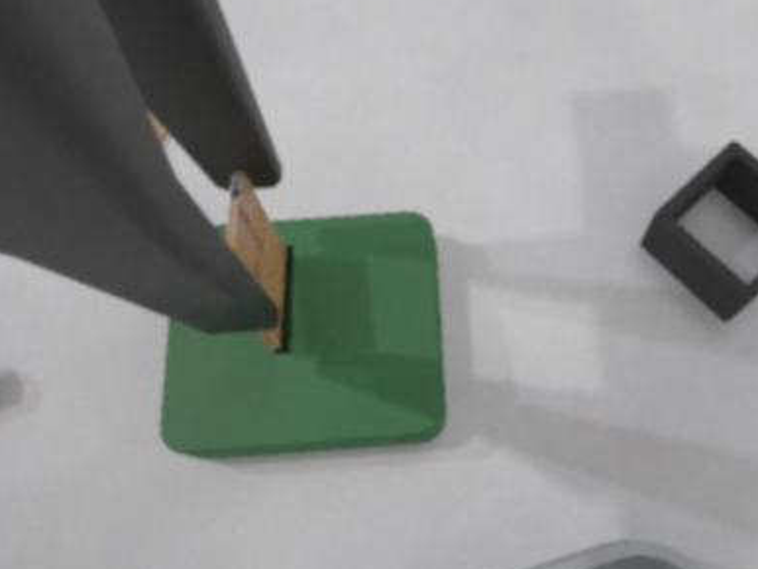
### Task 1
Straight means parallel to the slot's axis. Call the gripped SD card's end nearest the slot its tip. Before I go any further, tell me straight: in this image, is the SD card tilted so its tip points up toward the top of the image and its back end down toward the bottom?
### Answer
No

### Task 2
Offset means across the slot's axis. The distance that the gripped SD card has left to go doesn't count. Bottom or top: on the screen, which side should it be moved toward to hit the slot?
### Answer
top

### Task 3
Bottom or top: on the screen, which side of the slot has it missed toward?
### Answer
bottom
